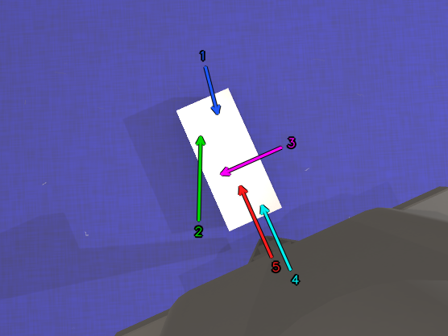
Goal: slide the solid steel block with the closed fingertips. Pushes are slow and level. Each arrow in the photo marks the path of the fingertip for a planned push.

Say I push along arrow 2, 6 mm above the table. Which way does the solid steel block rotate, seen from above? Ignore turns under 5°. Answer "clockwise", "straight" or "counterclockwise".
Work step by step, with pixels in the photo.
The push goes from [198, 220] to [200, 137].
In the photo, it goes mostly up.
The center of mass is at [228, 159].
The push's line passes left of the center of mass.
Pushing up, left of the center of mass, turns it clockwise.
Answer: clockwise
